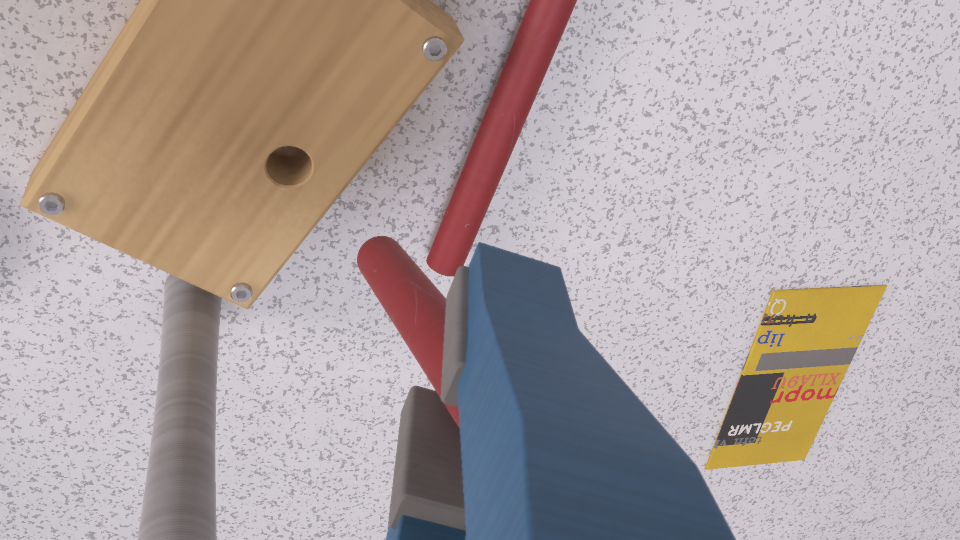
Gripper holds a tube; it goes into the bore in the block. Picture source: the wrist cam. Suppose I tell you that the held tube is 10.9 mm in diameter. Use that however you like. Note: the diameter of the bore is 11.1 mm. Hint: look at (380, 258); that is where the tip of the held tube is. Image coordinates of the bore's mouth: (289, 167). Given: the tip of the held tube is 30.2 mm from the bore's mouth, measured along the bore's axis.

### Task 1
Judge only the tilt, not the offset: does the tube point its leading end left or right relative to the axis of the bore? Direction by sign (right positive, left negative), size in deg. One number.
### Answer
-6
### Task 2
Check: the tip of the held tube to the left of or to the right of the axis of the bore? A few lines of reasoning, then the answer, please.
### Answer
Leading end at (380, 258), bore at (289, 167)
Gap along the axis ≈ 30.2 mm
Pushed straight in, it lands at (365, 191)
Its miss has a component of 70.9 px right
Scale that way ≈ 4.03 px/mm
Offset = 70.9 / 4.03 = 17.6 mm
Answer: right
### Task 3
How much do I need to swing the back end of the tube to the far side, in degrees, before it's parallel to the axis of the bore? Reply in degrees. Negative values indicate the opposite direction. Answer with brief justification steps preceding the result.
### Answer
Leading end at (380, 258)
50 mm back along its center line: (436, 334)
If it were straight, that would be at (415, 414)
The difference has a component of 63.9 px to the near side
At about 4.04 px/mm, that's 63.9 / 4.04 = 15.8 mm
Its back end leans asin(15.8 / 50) = 18° that way, so its leading end points to the far side
Answer: +18
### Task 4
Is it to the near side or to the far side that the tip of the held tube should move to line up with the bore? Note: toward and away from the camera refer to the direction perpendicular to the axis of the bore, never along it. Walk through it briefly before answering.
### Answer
Leading end at (380, 258), bore at (289, 167)
Gap along the axis ≈ 30.2 mm
Pushed straight in, it lands at (365, 191)
Its miss has a component of 34.6 px to the far side
Scale that way ≈ 3.47 px/mm
Offset = 34.6 / 3.47 = 10.0 mm
Answer: near side
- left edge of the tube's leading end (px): (357, 263)
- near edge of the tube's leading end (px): (376, 236)
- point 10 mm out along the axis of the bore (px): (291, 187)
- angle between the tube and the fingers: 22 degrees
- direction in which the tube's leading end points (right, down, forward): [-0.30, -0.28, 0.91]
